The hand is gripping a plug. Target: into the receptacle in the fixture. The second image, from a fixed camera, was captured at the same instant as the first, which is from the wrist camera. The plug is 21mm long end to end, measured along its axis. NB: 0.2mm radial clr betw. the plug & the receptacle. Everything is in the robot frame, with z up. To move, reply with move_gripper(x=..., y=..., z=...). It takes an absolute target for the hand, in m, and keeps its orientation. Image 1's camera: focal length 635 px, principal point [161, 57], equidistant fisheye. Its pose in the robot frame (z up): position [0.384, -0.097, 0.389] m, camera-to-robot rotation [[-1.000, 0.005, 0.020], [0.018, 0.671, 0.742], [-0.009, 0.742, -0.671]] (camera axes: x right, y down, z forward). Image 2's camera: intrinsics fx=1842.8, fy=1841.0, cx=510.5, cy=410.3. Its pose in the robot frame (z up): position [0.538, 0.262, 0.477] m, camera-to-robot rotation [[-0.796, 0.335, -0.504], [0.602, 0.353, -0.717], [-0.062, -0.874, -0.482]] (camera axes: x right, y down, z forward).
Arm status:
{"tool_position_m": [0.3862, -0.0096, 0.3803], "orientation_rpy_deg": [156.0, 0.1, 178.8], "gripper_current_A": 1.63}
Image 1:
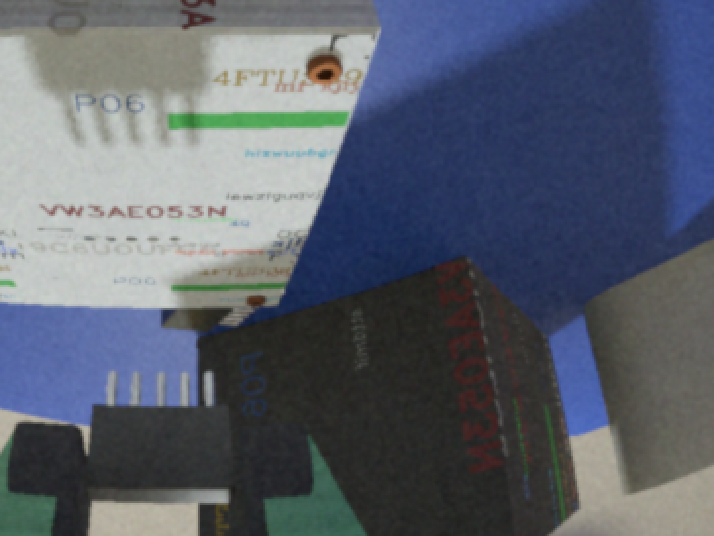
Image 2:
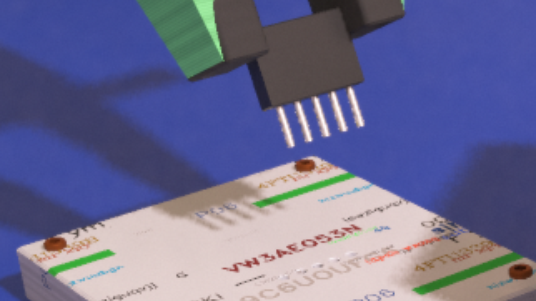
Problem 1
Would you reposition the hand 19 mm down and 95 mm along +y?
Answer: move_gripper(x=0.3862, y=0.0854, z=0.3613)
